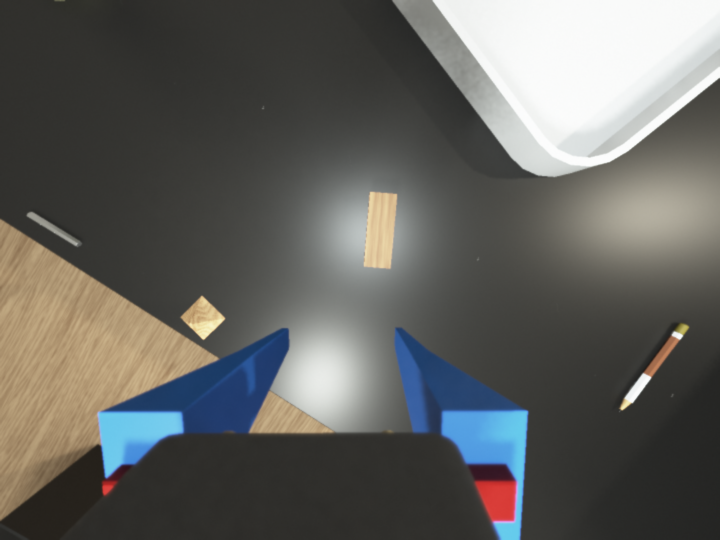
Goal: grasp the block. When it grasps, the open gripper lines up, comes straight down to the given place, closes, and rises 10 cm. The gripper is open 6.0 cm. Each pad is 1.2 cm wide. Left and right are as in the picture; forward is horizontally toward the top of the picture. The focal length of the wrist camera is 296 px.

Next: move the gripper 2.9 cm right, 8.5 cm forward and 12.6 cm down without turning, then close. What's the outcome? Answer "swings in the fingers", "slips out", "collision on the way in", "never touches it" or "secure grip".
secure grip
